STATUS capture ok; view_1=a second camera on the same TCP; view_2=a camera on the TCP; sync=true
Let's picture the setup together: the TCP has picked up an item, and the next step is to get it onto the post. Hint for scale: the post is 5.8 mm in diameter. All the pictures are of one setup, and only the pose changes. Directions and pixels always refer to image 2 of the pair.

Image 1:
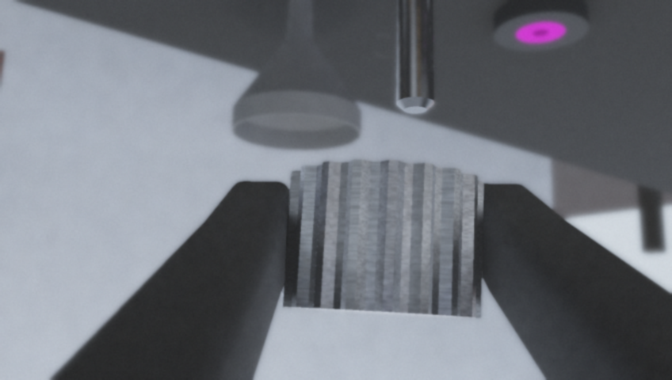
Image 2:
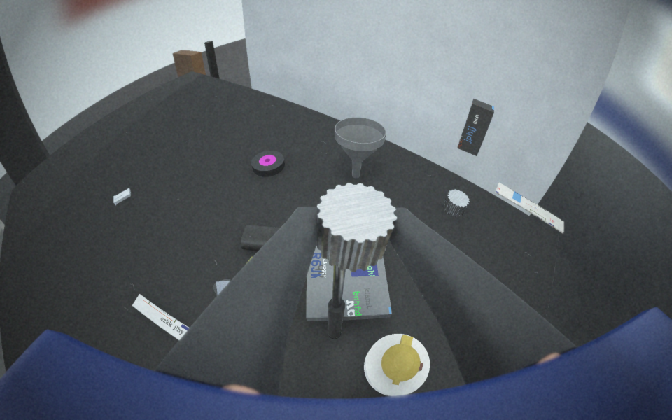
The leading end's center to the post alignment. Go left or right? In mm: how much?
3.9 mm left
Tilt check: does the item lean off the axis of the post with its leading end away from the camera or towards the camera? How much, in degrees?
1° towards
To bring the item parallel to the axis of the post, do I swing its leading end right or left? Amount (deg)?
2° right

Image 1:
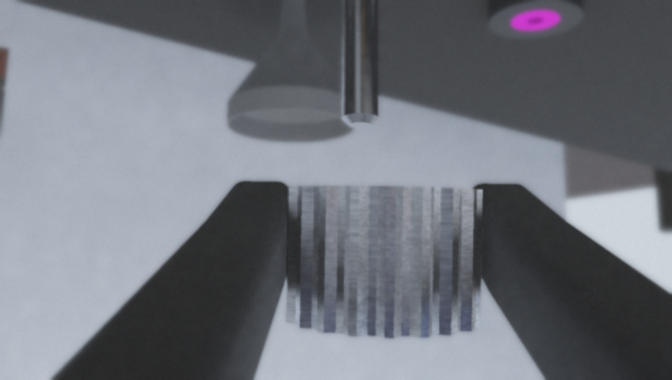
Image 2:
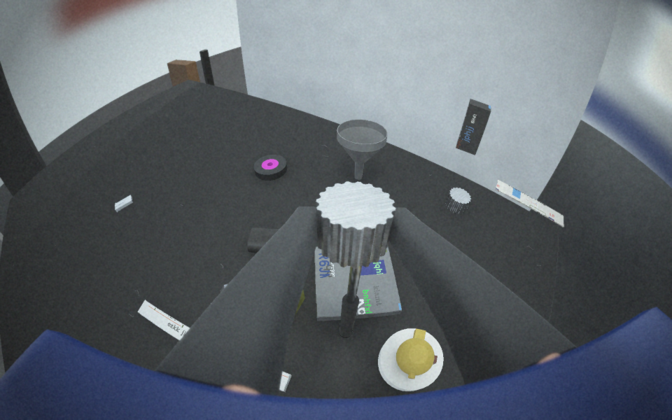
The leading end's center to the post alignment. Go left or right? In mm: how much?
3.0 mm right
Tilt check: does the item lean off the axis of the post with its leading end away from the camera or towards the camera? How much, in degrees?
9° towards

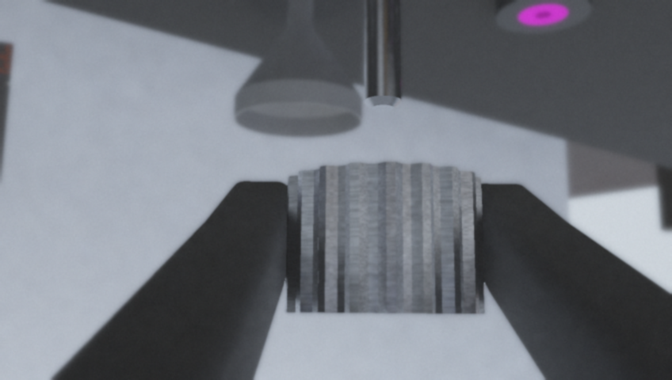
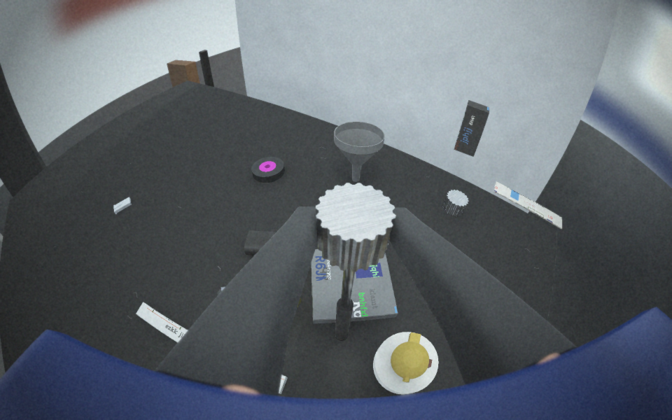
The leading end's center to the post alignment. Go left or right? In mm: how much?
0.0 mm
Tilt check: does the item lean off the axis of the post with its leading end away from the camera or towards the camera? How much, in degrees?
0°
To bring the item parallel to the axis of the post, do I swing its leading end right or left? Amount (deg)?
0°

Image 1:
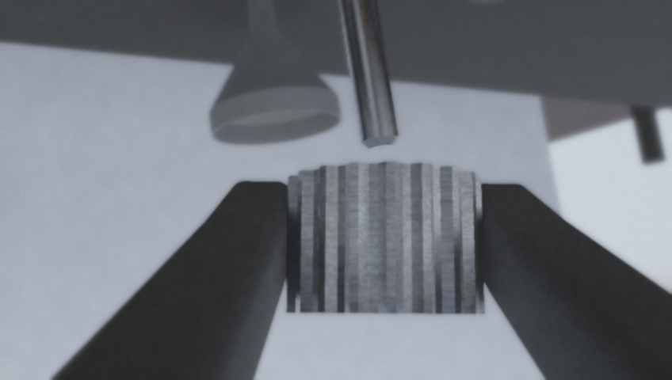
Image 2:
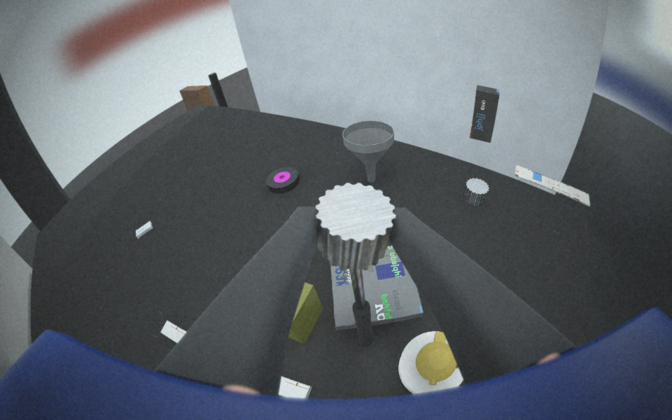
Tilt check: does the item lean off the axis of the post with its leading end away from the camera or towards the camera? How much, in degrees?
2° away
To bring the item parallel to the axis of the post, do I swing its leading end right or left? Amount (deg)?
9° right
